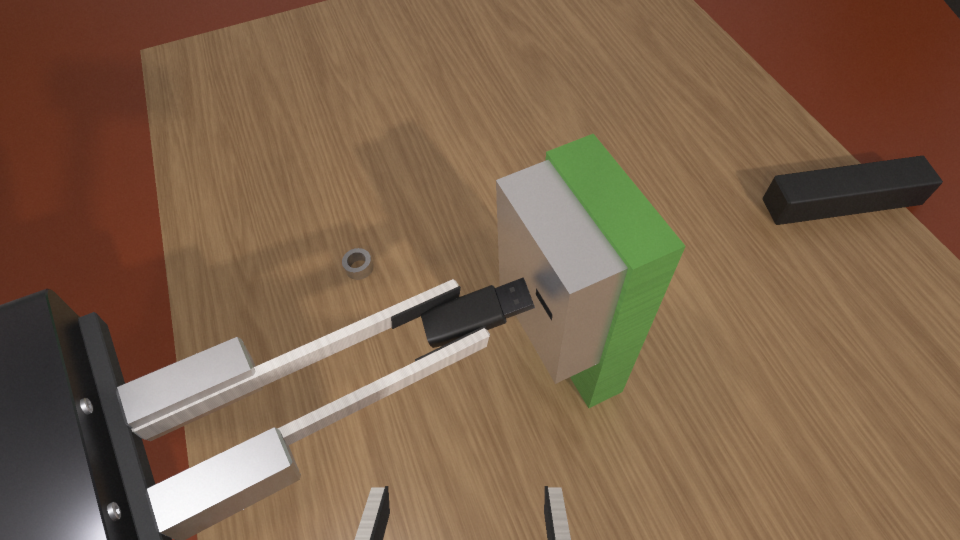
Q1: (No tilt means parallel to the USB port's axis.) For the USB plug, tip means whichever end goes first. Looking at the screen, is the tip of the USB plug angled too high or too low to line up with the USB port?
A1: Too low

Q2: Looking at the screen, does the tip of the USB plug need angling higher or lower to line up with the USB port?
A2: Higher

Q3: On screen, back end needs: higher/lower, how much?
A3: Lower, 3.2°

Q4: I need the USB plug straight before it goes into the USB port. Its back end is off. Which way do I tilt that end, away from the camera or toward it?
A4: Toward the camera.

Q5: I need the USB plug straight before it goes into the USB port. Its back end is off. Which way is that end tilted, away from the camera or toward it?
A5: Away from the camera.

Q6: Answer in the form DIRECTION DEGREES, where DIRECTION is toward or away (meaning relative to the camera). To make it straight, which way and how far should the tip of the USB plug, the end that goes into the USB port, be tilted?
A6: away 16.0

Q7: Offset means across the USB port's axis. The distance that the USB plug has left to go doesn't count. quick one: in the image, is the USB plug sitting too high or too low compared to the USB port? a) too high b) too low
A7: a

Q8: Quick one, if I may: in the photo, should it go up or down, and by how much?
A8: Down, 6 mm
